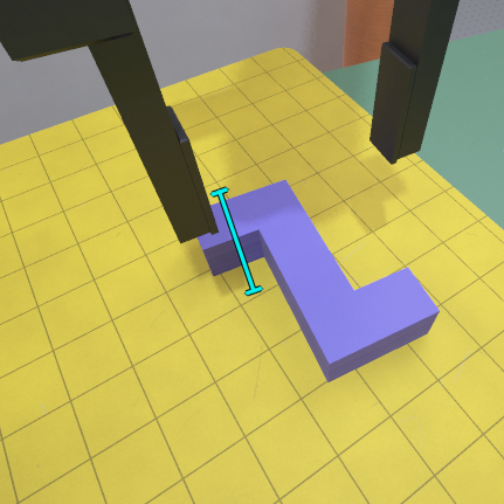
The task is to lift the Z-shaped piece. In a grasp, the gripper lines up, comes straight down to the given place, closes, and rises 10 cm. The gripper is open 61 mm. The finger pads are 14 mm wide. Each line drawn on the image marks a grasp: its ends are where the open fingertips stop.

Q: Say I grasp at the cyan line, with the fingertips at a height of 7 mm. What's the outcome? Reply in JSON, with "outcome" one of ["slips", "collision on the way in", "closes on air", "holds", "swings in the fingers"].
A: {"outcome": "holds"}
